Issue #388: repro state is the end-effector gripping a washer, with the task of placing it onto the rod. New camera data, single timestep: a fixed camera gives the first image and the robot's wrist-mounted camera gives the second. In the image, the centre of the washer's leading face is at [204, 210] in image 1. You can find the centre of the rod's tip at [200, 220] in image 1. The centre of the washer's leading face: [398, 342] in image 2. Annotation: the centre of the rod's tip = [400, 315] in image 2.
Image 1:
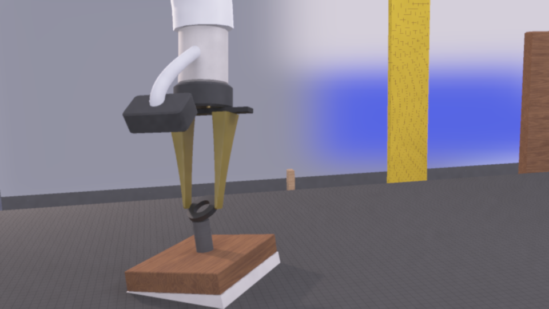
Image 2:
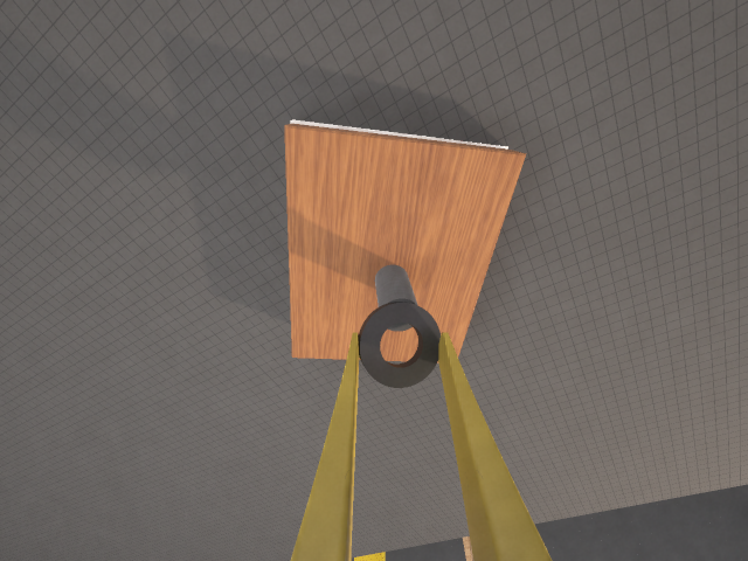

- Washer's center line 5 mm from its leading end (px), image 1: [202, 207]
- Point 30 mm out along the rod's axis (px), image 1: [197, 194]
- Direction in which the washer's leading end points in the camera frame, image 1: [0.41, 0.76, 0.50]
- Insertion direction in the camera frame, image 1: [0.13, 0.99, 0.11]
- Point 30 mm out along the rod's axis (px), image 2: [410, 360]
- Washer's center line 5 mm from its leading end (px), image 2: [401, 344]
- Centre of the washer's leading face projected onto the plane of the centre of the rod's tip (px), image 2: [395, 329]
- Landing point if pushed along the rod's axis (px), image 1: [205, 218]

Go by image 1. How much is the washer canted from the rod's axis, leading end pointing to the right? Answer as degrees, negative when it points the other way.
21

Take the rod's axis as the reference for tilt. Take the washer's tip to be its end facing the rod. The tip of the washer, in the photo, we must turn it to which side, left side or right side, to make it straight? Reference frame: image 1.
left

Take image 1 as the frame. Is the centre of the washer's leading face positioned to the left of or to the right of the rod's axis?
Right

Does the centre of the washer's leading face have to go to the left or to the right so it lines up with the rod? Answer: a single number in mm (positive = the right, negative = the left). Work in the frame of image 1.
-5

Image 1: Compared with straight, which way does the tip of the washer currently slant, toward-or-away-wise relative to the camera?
Away from the camera

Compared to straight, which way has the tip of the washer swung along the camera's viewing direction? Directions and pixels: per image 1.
Away from the camera

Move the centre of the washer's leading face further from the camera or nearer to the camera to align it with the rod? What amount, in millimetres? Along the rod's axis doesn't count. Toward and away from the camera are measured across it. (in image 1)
6 mm nearer

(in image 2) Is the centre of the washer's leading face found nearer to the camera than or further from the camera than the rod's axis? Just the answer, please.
Further

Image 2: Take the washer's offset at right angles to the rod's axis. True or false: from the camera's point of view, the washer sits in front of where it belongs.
False
